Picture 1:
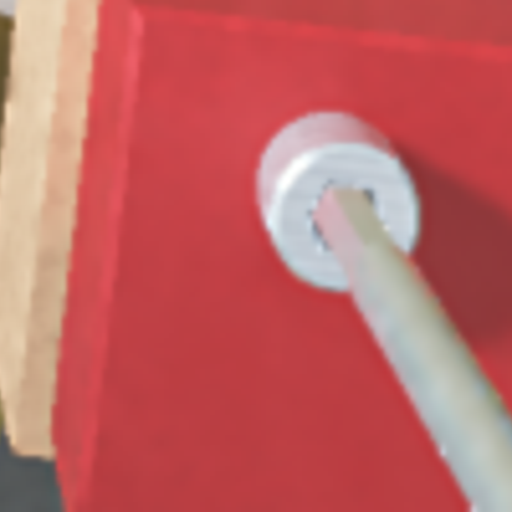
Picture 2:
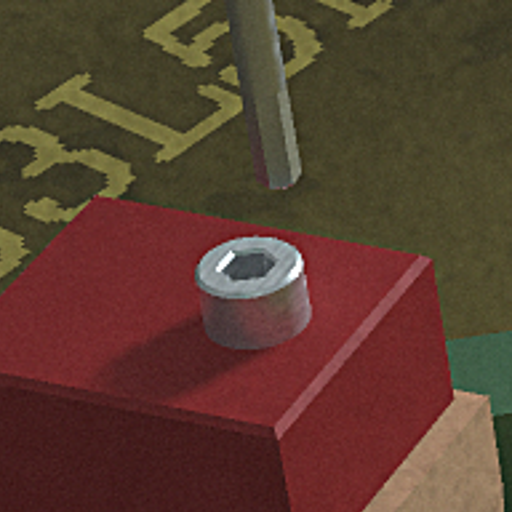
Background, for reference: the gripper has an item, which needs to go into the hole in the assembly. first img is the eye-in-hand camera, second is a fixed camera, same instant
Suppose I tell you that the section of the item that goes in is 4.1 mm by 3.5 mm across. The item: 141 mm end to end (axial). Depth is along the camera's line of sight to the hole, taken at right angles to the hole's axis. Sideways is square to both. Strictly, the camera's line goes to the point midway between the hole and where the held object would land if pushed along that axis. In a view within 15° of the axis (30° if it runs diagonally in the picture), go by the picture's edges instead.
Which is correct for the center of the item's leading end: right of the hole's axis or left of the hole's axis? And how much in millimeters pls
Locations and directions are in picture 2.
right, 4.1 mm
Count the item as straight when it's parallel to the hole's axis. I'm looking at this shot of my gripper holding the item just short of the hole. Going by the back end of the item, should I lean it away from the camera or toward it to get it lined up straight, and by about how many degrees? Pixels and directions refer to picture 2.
Away from the camera, 2°
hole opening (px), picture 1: (346, 220)
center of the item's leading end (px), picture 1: (343, 213)
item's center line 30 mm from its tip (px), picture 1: (472, 426)
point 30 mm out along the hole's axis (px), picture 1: (451, 434)
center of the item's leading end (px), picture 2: (279, 178)
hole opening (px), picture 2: (247, 264)
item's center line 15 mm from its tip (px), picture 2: (254, 36)
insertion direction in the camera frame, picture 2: [0.07, 0.78, 0.63]
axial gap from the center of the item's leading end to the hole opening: 8.4 mm
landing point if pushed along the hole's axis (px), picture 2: (293, 257)
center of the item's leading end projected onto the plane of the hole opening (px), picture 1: (319, 163)
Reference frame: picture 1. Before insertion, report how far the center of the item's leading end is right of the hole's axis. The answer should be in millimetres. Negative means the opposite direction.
0.0
